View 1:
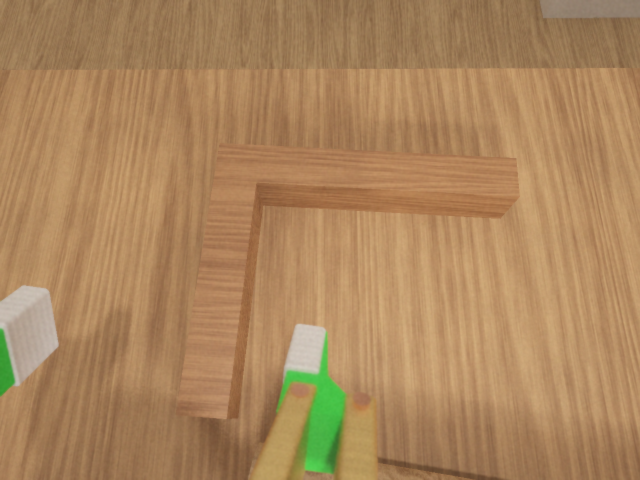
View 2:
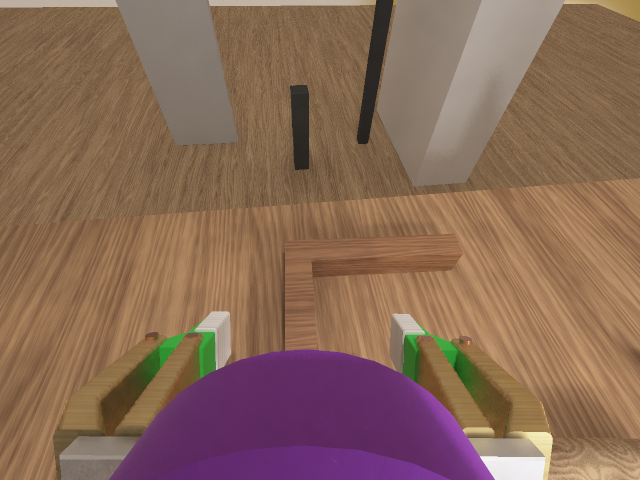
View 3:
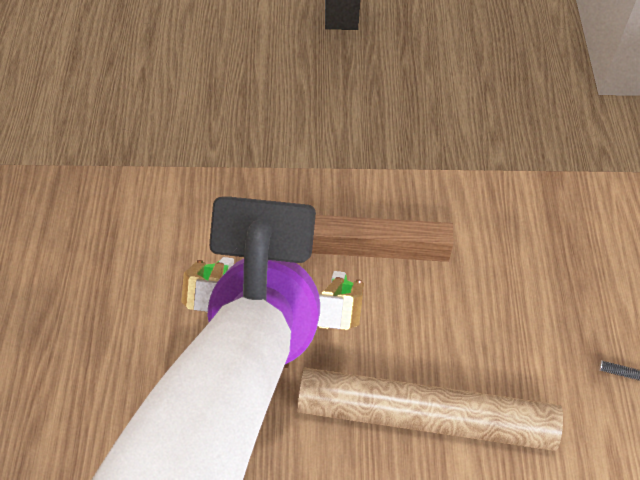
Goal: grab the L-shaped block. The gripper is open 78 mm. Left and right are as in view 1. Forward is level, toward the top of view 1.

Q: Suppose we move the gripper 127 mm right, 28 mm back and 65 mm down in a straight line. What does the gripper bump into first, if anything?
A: Nothing
